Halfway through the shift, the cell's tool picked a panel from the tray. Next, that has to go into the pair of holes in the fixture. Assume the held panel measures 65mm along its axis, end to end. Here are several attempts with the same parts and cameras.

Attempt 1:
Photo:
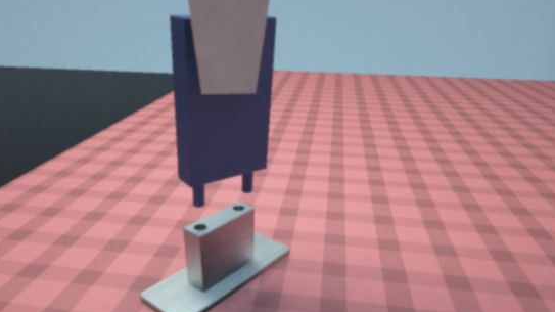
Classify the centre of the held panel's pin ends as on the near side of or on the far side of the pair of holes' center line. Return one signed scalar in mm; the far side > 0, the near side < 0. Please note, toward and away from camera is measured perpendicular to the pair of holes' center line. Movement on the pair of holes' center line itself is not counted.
-3.6
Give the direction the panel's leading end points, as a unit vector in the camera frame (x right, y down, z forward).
[-0.05, 0.86, 0.52]

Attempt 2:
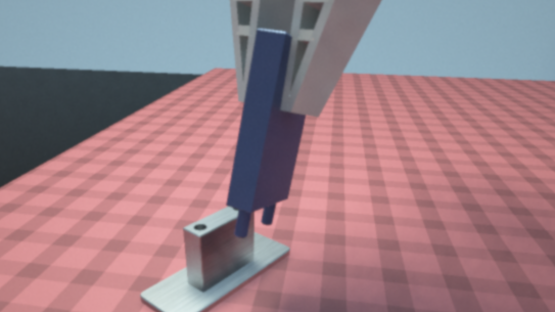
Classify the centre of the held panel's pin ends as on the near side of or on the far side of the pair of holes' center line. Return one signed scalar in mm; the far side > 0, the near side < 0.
-20.7
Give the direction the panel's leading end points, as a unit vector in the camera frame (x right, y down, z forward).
[-0.19, 0.94, 0.28]

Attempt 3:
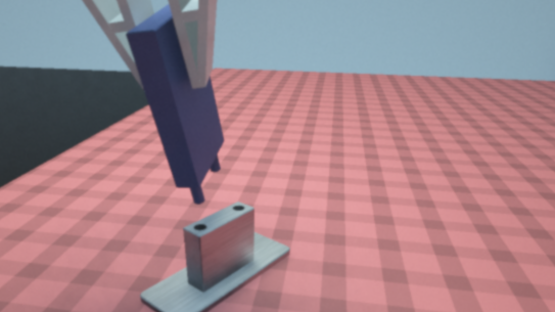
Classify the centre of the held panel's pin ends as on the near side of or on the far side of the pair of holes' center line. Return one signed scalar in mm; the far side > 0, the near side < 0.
5.3
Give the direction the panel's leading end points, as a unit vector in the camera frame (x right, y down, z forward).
[0.15, 0.76, 0.63]
